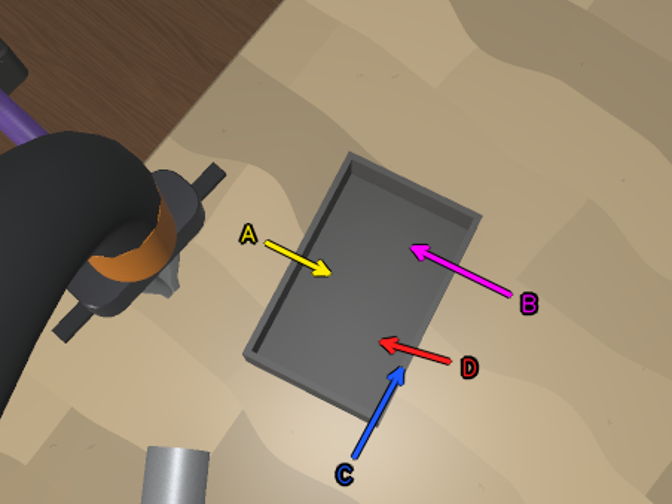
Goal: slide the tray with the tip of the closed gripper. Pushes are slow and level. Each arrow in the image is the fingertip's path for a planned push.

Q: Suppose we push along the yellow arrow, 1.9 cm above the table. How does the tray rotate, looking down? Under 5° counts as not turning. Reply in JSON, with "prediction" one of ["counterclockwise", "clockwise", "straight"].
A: {"prediction": "straight"}
